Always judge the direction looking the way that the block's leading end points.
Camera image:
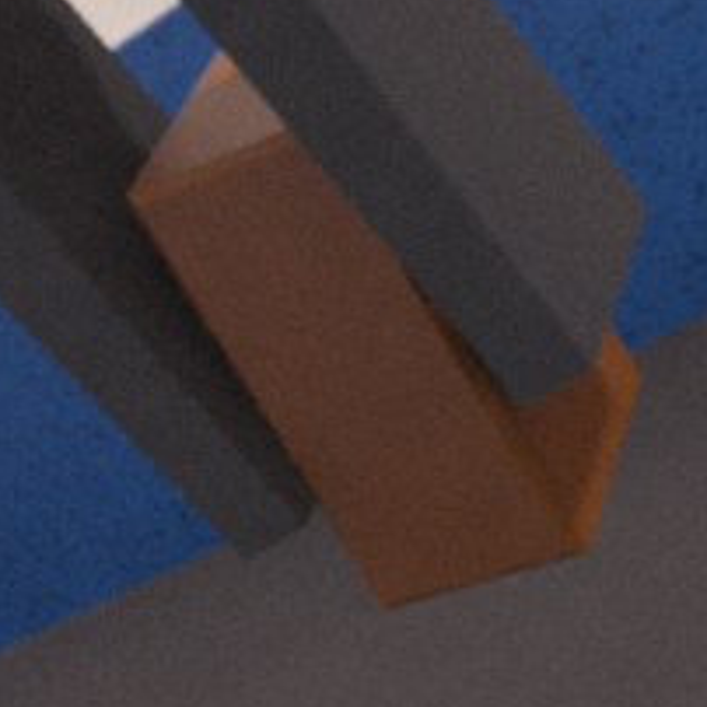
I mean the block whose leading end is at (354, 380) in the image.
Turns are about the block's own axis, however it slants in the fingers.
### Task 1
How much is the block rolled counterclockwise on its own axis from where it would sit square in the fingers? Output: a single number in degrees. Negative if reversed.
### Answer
10.7
